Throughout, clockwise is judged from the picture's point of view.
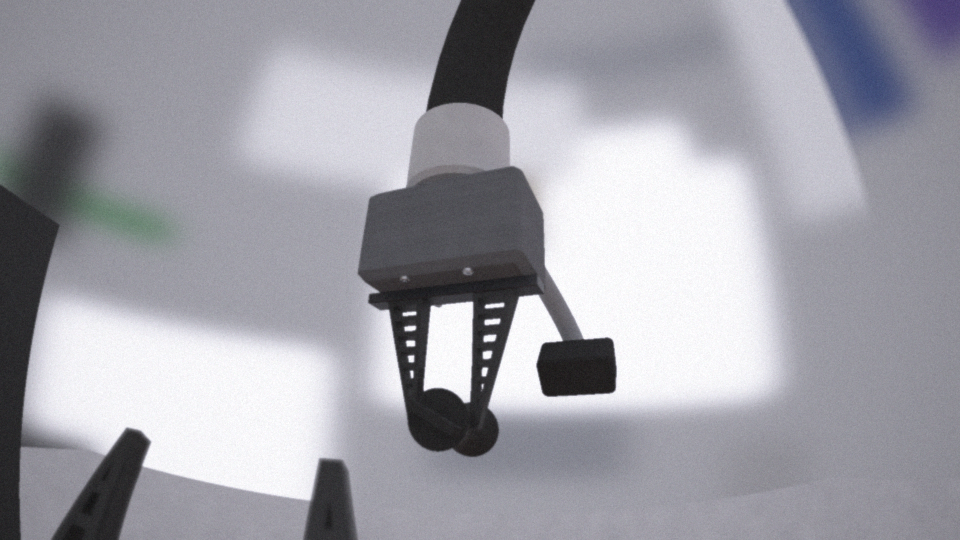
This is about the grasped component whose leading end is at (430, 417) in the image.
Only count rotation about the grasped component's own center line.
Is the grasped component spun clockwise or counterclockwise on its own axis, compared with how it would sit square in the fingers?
clockwise
